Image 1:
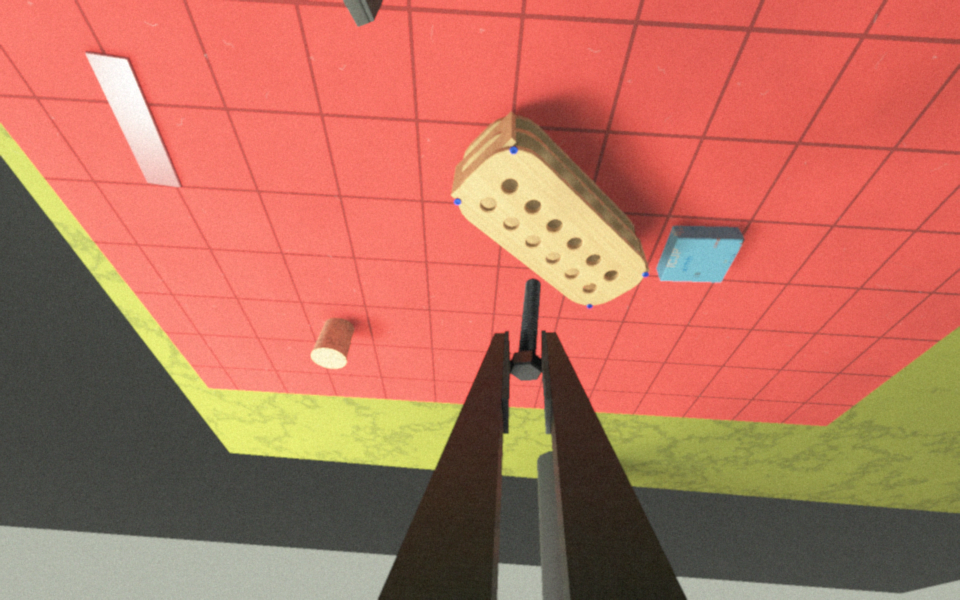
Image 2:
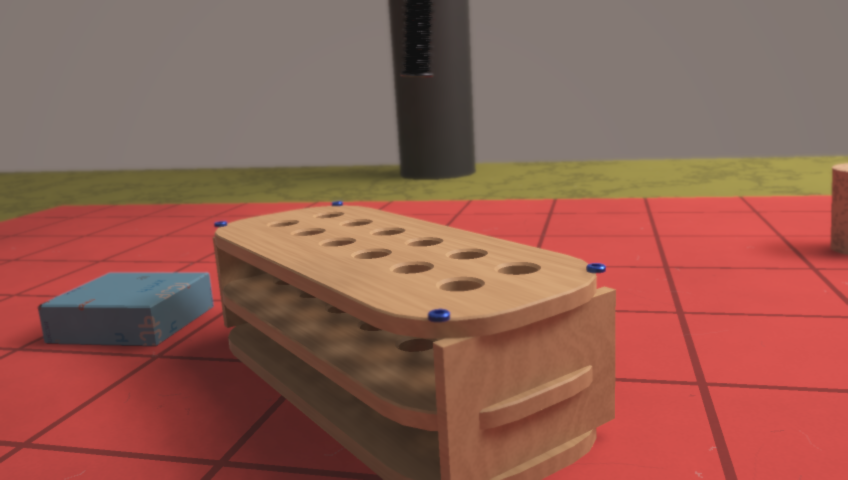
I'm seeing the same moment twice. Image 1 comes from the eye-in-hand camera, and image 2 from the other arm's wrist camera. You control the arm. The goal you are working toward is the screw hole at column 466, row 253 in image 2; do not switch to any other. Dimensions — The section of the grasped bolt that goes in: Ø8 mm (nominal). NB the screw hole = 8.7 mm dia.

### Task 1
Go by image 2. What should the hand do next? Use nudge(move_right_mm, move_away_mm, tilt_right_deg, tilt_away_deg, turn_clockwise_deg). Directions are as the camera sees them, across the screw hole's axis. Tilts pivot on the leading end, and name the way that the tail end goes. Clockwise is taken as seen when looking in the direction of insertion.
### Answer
nudge(9.4, -6.0, -5, 3, 0)
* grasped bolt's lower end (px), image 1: (533, 283)
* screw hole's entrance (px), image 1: (512, 224)
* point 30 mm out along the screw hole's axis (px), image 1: (512, 261)
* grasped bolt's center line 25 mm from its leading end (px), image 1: (529, 321)
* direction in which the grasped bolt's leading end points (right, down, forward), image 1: [0.14, -0.70, 0.70]
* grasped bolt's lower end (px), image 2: (416, 76)
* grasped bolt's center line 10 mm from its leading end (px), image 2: (418, 30)
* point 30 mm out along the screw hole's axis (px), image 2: (460, 125)
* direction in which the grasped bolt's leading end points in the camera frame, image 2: [-0.03, 0.96, 0.28]
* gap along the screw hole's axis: 41.3 mm
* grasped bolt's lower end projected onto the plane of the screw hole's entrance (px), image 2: (427, 249)
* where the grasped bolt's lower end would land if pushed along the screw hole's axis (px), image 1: (530, 230)

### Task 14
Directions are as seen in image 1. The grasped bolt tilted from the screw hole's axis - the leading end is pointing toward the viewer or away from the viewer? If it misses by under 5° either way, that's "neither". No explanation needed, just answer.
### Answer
neither

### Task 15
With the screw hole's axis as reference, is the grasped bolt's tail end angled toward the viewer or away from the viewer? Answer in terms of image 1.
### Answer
toward
